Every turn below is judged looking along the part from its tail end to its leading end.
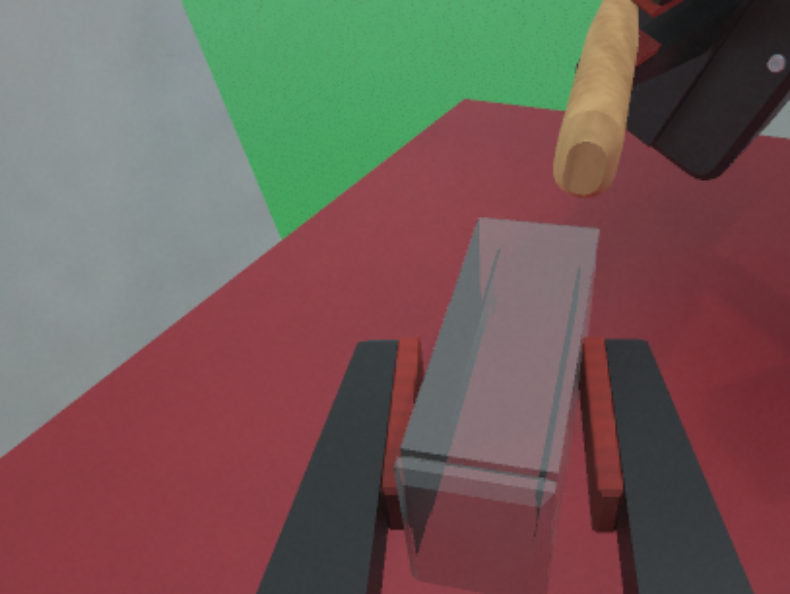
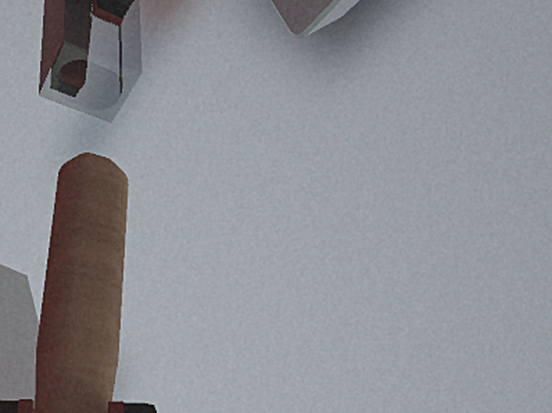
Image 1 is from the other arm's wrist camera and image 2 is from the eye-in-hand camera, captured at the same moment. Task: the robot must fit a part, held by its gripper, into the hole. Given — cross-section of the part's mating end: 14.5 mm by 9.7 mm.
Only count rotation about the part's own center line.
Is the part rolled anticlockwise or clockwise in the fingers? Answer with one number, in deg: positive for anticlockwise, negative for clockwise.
-17
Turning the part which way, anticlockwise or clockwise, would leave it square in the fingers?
Anticlockwise
